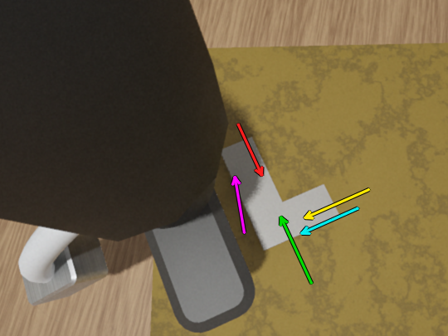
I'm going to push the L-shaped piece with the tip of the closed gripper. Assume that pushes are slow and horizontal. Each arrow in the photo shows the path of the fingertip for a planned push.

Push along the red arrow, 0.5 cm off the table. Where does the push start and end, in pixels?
From (238, 124) to (261, 174)

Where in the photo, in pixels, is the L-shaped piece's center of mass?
(272, 198)

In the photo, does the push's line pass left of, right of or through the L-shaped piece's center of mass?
Through it

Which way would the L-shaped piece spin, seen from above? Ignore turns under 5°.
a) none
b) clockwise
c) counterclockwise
a
